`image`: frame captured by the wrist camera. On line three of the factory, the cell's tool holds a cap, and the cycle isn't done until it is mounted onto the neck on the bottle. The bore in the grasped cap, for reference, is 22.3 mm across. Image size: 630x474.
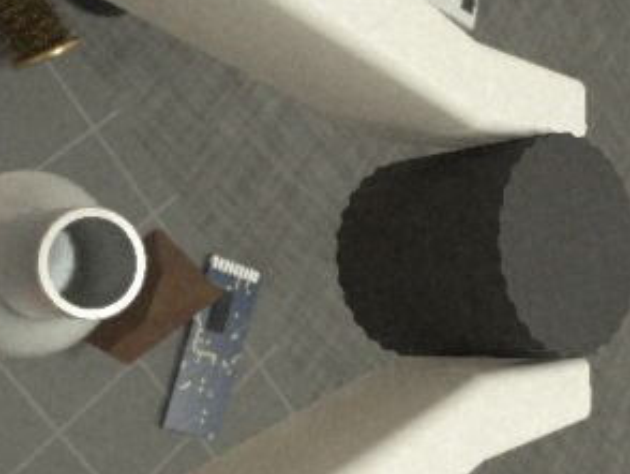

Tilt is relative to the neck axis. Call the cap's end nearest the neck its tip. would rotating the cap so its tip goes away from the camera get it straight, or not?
no

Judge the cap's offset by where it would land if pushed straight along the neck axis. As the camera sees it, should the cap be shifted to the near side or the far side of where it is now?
the near side

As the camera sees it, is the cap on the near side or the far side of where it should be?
the far side

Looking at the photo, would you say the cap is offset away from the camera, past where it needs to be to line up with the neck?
Yes

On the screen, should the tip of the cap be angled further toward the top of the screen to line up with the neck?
Yes

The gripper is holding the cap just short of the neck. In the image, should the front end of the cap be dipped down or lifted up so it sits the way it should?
up
